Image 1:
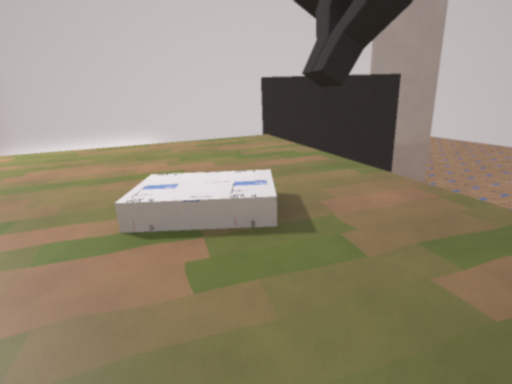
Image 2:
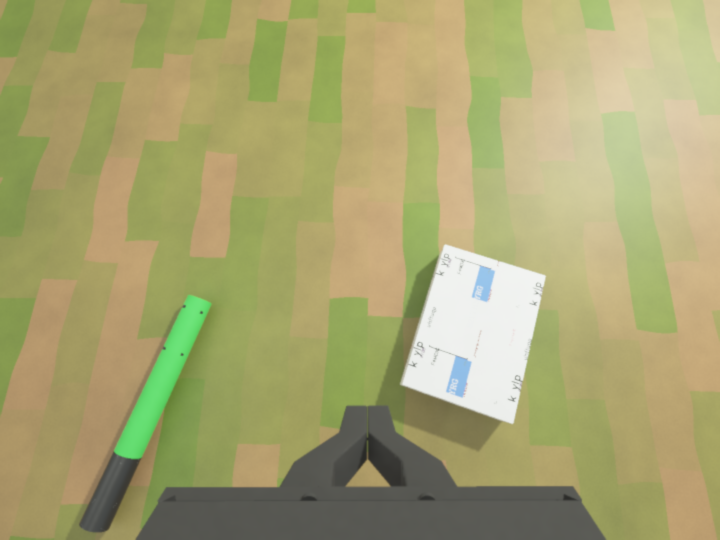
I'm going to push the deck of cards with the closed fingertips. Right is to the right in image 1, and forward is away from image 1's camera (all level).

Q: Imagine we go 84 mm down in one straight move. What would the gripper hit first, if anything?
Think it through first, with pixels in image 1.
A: Path of the gripper's tip: [321, 79] to [317, 239]
Height above the table: 81 mm to -3 mm
After 79 mm, a finger hits the table at [318, 229].
Answer: The table
